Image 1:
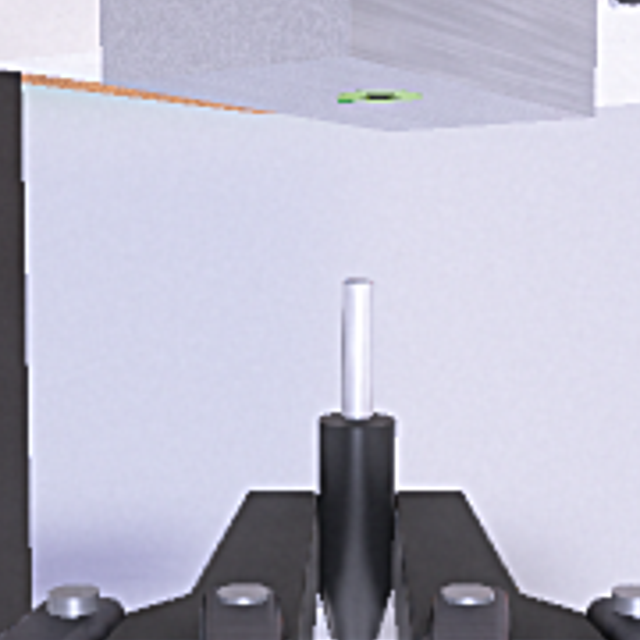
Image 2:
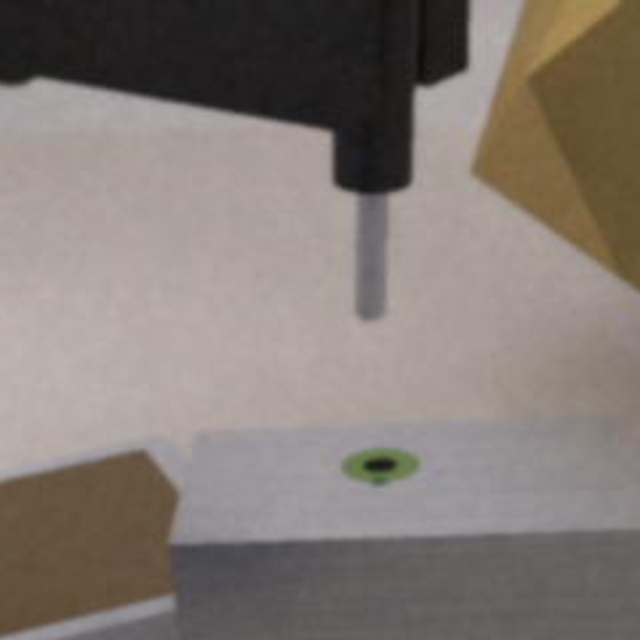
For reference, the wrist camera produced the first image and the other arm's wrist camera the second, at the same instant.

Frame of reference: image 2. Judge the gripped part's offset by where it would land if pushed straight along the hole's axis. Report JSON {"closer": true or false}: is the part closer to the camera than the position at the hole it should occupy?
{"closer": true}
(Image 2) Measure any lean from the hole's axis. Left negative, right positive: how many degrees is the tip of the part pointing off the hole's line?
-4°
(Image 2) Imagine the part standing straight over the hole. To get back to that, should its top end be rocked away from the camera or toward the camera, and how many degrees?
Away from the camera, 3 degrees.
